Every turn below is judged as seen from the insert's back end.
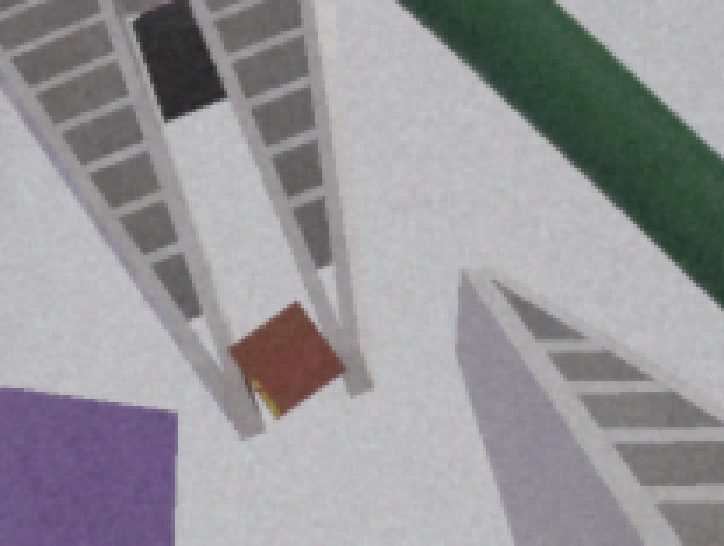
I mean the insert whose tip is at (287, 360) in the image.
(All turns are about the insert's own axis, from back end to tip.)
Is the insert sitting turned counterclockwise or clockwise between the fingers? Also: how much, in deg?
Clockwise, 14°
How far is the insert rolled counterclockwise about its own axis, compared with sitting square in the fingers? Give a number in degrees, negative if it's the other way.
-14
